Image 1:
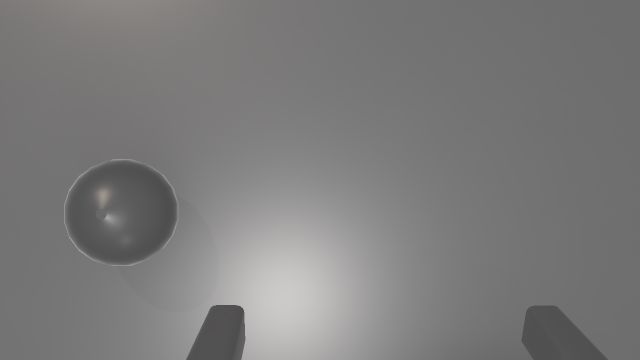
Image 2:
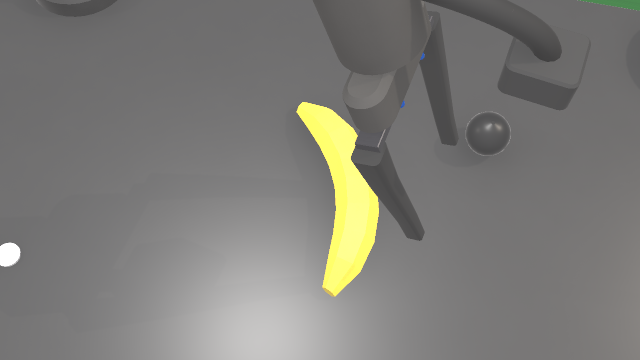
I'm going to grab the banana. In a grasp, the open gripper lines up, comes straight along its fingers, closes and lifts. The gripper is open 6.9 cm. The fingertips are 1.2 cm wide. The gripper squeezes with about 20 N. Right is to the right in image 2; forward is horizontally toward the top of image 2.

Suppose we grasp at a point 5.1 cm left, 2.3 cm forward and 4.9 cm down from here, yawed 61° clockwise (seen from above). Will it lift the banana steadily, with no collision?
Yes
